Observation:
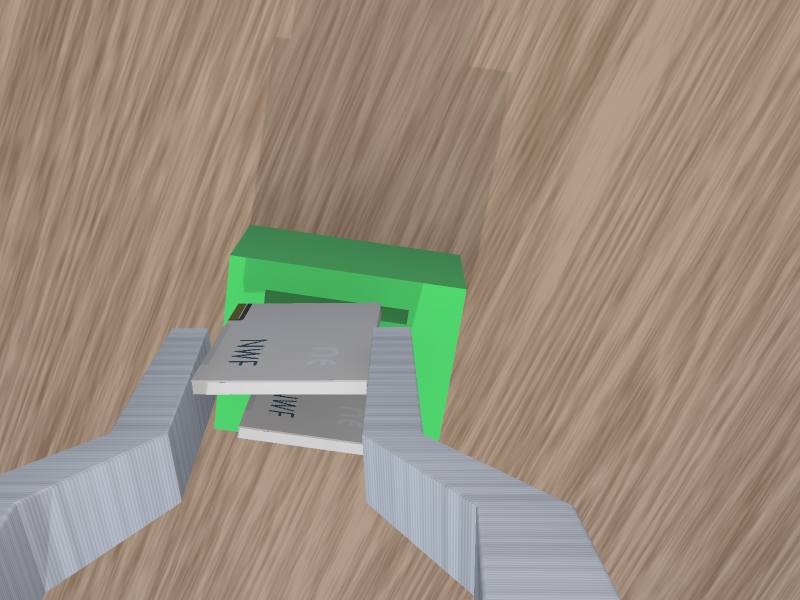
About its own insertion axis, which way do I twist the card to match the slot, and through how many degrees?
Clockwise, through 10 degrees.
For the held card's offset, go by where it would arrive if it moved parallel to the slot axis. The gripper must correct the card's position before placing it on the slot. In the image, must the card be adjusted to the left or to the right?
To the right
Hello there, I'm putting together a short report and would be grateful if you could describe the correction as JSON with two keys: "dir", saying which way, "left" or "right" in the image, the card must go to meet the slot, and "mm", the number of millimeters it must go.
{"dir": "right", "mm": 4.3}
